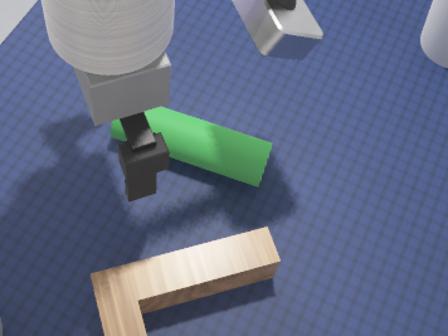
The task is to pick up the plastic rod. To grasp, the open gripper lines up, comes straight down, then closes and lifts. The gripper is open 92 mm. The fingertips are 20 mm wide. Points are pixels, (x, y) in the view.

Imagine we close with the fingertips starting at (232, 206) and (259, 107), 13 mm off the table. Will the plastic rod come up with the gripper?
Yes.
